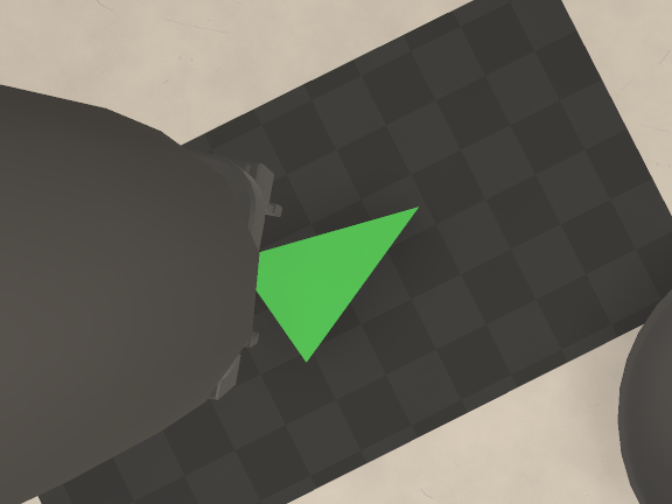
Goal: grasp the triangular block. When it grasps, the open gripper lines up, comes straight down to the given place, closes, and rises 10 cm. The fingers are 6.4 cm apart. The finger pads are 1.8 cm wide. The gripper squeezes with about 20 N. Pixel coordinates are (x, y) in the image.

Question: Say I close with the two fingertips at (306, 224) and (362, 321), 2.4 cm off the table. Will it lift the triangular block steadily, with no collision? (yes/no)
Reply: yes
